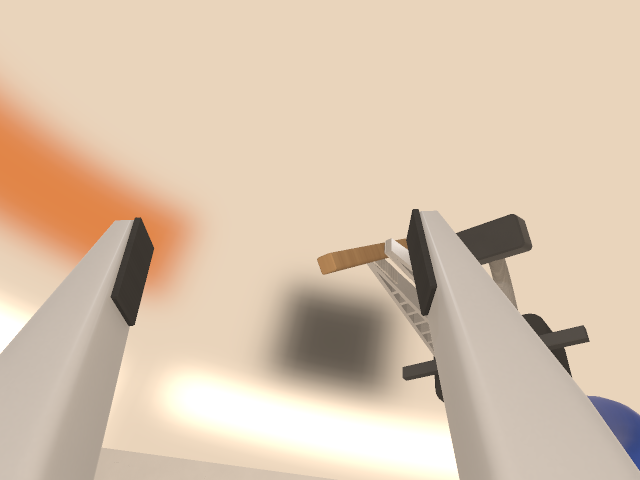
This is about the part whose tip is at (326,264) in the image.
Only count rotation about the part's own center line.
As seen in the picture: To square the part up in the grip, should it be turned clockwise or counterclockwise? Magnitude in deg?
0°
